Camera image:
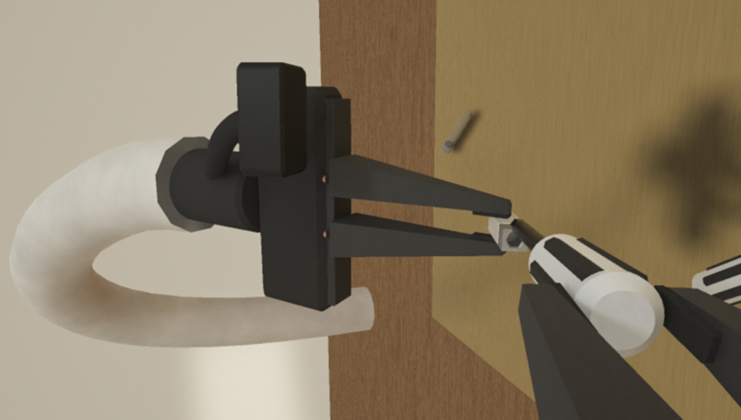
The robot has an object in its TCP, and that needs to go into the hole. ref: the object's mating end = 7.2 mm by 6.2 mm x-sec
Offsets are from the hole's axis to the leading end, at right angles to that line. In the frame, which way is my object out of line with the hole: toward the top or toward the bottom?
top

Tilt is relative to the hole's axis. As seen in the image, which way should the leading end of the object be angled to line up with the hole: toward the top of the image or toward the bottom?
top

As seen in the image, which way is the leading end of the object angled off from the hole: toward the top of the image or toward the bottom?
bottom

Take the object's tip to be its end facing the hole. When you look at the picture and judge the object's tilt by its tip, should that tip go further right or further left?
The tip should go further left.

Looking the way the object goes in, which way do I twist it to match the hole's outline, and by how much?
Counterclockwise, 7°

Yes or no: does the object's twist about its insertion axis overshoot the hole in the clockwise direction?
Yes

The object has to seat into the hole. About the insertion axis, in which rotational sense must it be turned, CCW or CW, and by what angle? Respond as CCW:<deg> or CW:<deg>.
CCW:7
